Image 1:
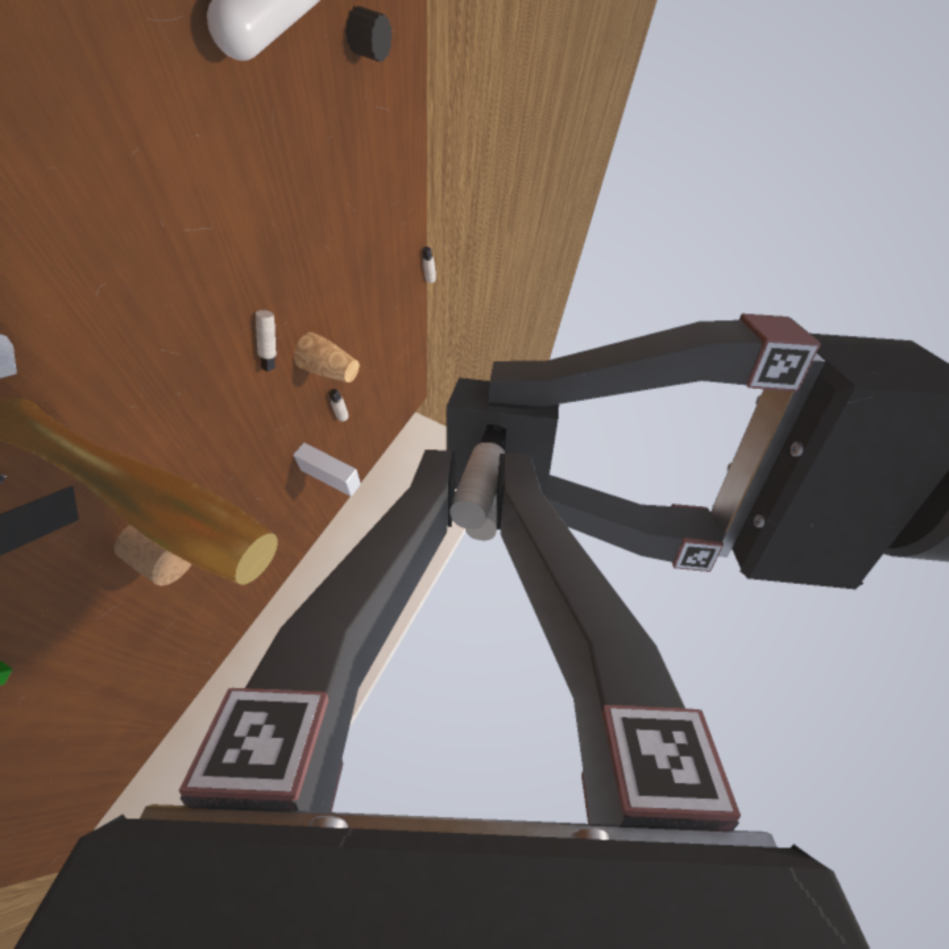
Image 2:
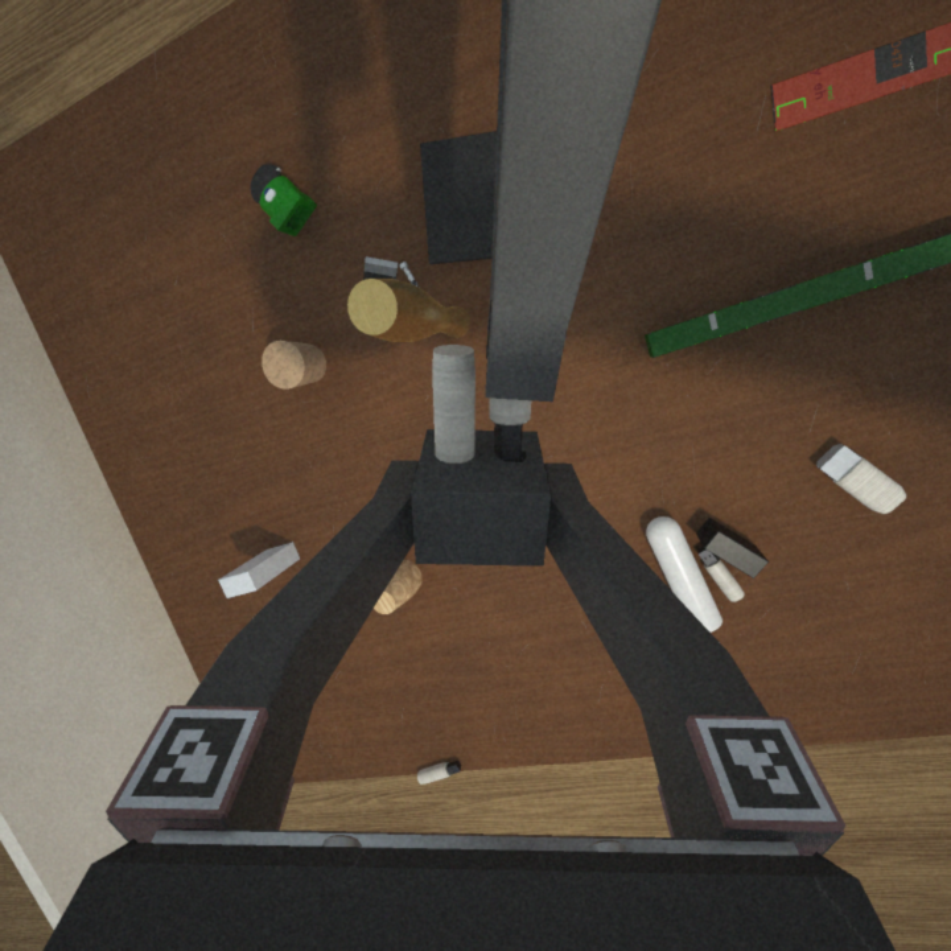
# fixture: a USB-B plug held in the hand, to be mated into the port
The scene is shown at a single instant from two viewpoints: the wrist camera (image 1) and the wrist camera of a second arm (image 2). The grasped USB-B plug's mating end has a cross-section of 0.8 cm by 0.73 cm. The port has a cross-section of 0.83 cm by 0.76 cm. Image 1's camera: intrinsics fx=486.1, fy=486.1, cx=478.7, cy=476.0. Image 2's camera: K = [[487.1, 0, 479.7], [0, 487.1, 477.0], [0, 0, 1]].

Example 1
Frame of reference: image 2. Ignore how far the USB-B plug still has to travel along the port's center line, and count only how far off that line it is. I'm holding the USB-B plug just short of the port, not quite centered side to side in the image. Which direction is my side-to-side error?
Leftward.
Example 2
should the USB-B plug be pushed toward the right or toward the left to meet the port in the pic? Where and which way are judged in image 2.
toward the right
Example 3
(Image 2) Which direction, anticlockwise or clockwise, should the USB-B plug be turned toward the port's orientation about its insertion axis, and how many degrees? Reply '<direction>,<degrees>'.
clockwise,8
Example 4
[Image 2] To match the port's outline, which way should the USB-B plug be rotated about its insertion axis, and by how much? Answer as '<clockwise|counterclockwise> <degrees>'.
clockwise 8
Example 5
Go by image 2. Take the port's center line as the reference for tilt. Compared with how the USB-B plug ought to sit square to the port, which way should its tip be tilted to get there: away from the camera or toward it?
Away from the camera
